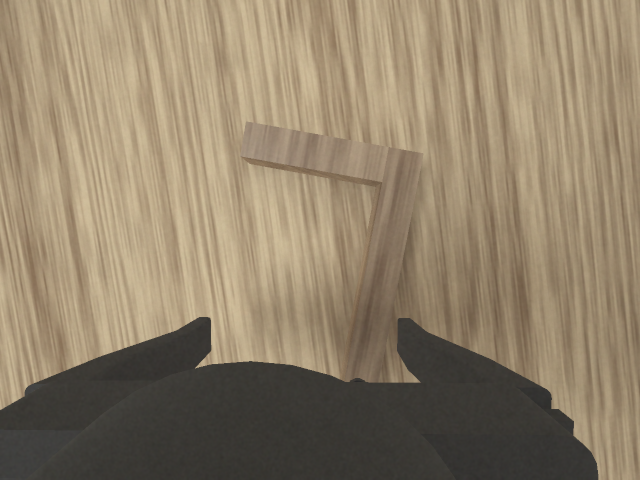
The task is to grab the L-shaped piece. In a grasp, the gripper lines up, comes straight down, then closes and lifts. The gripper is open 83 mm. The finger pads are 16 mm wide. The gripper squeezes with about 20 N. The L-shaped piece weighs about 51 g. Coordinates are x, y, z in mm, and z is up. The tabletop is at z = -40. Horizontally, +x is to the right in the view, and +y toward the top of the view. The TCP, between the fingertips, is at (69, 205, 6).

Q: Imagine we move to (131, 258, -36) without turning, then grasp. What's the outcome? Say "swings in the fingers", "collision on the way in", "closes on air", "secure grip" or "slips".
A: secure grip
